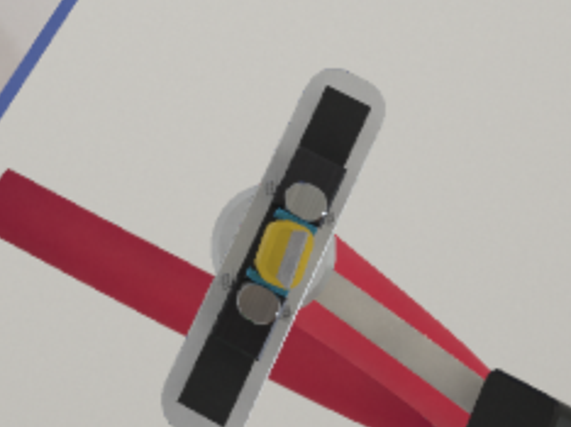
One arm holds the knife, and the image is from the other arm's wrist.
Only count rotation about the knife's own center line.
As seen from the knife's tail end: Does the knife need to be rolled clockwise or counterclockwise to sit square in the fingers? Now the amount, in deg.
5.7° counterclockwise
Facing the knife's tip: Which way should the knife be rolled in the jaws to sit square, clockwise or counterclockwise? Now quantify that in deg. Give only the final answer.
5.7° clockwise
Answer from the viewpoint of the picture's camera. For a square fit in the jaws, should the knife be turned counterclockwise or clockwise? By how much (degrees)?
5.7° clockwise
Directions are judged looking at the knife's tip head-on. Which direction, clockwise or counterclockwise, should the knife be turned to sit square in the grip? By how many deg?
5.7° clockwise
